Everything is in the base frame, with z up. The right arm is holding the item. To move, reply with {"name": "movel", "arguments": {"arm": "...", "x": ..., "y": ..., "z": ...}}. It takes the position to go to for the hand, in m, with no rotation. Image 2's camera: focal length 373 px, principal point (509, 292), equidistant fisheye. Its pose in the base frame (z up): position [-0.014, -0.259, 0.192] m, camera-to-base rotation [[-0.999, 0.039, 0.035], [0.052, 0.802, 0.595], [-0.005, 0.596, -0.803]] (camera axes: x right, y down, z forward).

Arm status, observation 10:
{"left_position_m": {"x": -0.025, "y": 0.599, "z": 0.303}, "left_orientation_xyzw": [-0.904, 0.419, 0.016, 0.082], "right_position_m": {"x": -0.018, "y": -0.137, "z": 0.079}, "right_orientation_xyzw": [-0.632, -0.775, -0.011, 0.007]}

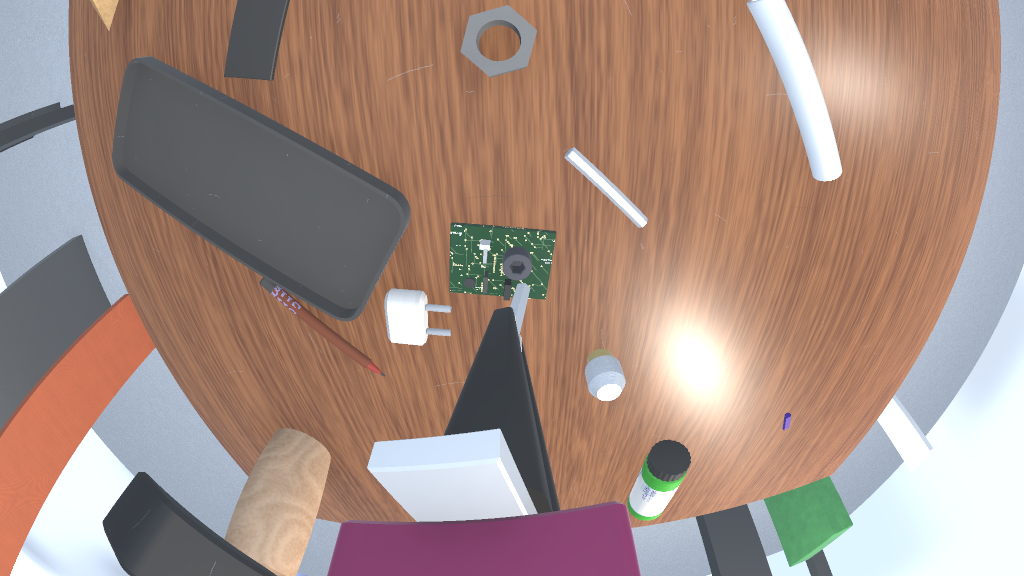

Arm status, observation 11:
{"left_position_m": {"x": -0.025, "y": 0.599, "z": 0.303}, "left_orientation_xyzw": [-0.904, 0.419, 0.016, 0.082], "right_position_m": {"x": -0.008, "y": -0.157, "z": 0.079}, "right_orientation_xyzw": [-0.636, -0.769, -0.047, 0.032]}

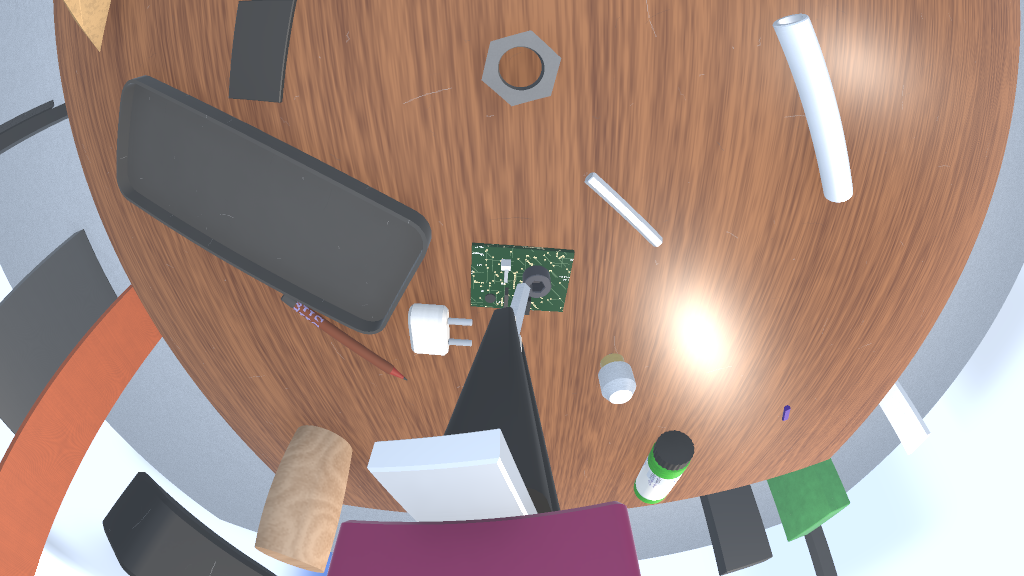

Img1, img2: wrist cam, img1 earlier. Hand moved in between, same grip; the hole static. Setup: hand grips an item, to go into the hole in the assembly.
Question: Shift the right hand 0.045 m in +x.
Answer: {"name": "movel", "arguments": {"arm": "right", "x": 0.037, "y": -0.157, "z": 0.079}}
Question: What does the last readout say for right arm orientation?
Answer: [-0.636, -0.769, -0.047, 0.032]
